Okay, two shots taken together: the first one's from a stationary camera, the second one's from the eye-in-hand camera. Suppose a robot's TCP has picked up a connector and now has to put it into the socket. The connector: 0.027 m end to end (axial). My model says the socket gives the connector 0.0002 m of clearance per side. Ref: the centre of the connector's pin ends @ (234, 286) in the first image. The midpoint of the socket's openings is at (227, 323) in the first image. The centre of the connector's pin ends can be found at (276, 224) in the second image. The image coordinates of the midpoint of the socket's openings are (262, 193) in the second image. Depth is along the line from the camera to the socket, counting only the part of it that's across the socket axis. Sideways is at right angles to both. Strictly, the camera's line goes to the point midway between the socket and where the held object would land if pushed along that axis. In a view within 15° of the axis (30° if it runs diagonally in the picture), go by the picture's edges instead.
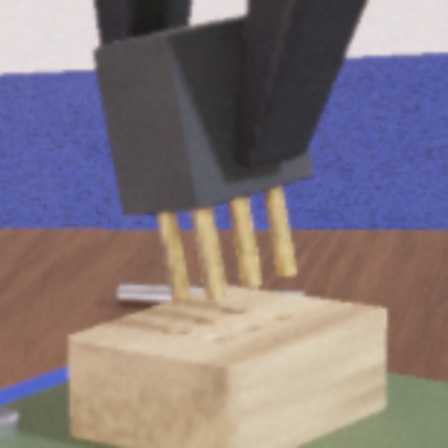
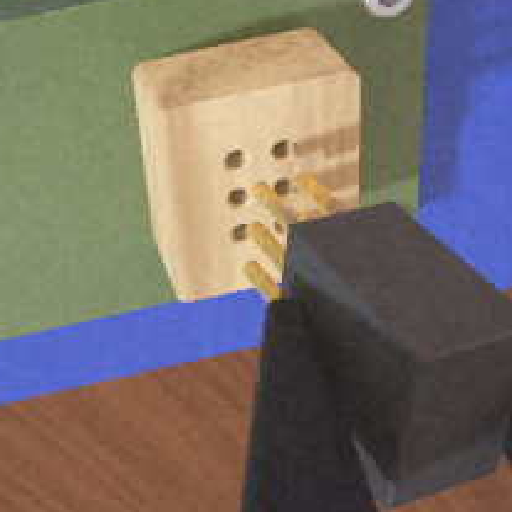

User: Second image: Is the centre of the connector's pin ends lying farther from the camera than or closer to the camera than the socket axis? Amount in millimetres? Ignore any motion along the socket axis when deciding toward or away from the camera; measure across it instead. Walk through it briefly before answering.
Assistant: The second image: leading end at (276, 224), socket at (262, 193)
The first image: leading end at (234, 286), socket at (227, 323)
Let g be the gap along the axis, d the offset away from the second image's camera, and s the offset to the right in the second image
s ≈ -0.5 mm
In the second image it looks 3.4 mm out along the axis: 0.68 g + 0.74 d = 3.4
In the first image it looks 3.8 mm out along the axis: 0.97 g + 0.24 d + 0.07 s = 3.8
Solving: g = 3.6 mm, d = 1.2 mm
So: 1.2 mm farther

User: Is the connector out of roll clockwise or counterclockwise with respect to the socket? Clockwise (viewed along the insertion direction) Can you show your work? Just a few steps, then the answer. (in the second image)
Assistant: Across its leading end, its midline runs from (249, 230) to (302, 218)
Matched to the socket, that would run from (249, 234) to (302, 214)
So it's rolled about 9° clockwise
So: clockwise

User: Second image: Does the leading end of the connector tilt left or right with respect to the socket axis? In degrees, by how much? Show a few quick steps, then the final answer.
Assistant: Leading end at (276, 224)
20 mm back along its center line: (403, 359)
If it were straight, that would be at (363, 374)
The difference has a component of 42.3 px right
At about 11.9 px/mm, that's 42.3 / 11.9 = 3.6 mm
Its back end leans asin(3.6 / 20) = 10° that way, so its leading end points left
So: 10° left

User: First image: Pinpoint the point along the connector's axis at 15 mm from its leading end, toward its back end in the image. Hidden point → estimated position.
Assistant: (208, 142)

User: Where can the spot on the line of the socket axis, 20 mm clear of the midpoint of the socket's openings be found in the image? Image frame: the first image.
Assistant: (224, 130)

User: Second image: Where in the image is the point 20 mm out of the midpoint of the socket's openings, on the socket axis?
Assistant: (344, 331)

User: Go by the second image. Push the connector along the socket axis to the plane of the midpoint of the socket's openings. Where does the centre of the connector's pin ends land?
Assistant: (263, 203)

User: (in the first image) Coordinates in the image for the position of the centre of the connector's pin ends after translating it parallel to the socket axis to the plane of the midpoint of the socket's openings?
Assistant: (234, 320)

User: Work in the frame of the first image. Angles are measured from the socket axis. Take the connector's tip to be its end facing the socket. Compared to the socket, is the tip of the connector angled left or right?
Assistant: Right.

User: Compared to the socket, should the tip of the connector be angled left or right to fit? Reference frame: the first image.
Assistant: Left.
